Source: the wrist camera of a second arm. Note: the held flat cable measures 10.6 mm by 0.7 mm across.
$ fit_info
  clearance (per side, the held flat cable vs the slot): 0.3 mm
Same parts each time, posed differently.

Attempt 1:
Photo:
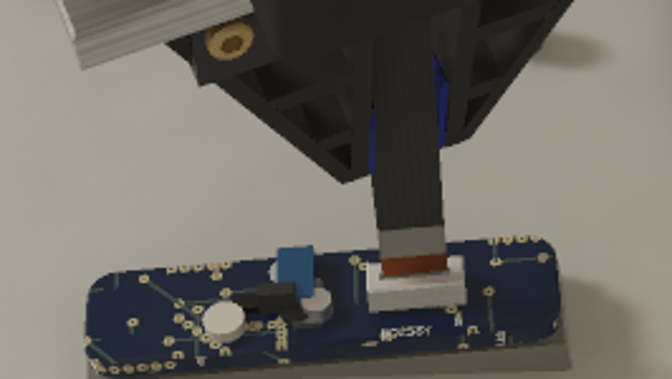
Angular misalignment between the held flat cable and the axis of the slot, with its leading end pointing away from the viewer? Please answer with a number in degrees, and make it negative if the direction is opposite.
0
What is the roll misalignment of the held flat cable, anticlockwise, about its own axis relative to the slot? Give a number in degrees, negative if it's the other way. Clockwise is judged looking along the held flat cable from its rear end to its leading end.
0
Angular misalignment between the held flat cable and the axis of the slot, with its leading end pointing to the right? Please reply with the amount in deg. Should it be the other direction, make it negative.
0
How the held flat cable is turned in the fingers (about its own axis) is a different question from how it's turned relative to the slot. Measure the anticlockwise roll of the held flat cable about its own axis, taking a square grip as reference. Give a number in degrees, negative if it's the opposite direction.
-19
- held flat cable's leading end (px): [415, 271]

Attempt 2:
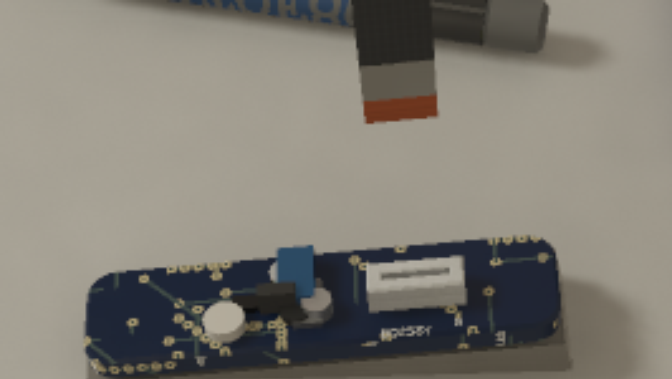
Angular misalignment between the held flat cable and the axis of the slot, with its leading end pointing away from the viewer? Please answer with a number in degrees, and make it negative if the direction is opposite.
0
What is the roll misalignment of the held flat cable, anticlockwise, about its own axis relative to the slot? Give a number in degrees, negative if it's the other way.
0
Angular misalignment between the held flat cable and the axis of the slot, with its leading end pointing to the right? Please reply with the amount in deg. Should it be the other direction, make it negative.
0
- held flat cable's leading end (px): [401, 118]

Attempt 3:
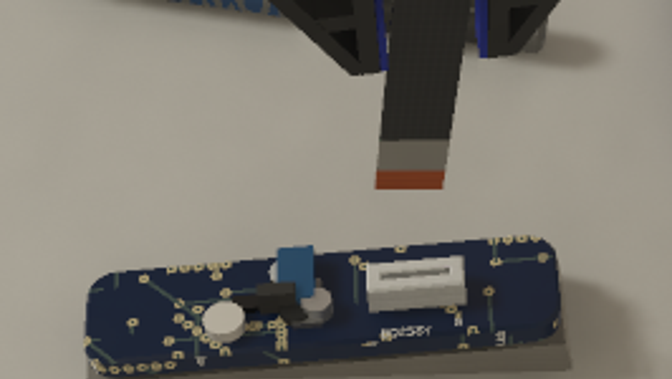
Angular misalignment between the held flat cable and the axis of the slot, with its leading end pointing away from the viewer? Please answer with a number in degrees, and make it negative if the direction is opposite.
+3
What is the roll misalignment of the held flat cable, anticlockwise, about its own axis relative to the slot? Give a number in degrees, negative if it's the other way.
+3
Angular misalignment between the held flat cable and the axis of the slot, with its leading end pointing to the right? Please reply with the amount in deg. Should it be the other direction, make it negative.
-9
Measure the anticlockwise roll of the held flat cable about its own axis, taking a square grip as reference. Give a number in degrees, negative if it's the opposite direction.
0
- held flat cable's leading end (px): [408, 188]

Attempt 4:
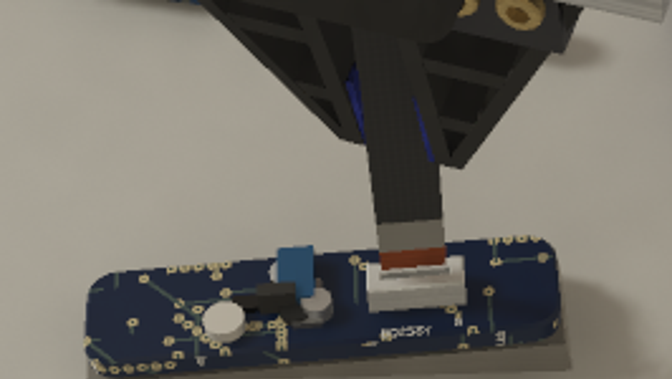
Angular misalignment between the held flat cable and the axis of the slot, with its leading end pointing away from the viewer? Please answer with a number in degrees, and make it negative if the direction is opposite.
0
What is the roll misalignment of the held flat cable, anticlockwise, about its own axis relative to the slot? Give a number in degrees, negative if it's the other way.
0
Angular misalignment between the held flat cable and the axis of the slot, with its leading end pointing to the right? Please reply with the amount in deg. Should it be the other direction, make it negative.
0
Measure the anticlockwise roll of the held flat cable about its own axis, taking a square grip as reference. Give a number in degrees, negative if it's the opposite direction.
+26
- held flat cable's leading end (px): [413, 265]

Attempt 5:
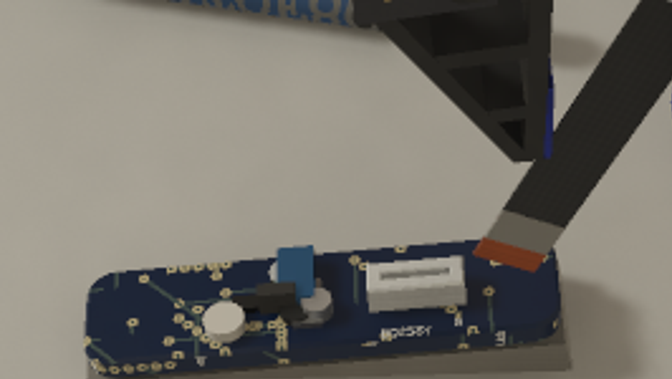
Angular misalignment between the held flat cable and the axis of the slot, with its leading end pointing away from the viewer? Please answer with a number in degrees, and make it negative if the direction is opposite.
0
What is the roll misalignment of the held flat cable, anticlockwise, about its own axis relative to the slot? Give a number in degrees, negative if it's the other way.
+1
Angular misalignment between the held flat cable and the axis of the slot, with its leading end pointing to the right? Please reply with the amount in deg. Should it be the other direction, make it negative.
-28
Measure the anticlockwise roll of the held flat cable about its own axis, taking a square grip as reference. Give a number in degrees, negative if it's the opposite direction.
-2
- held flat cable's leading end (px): [504, 262]

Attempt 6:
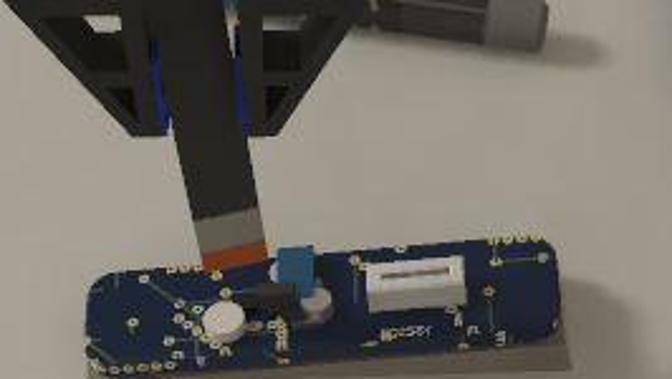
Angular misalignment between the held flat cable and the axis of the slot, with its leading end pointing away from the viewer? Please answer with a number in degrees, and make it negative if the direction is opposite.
-8
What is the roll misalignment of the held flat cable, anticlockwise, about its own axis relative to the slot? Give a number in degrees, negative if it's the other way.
+12
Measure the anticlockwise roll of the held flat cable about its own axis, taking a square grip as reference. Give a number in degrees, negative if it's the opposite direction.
+12
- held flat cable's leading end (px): [236, 265]
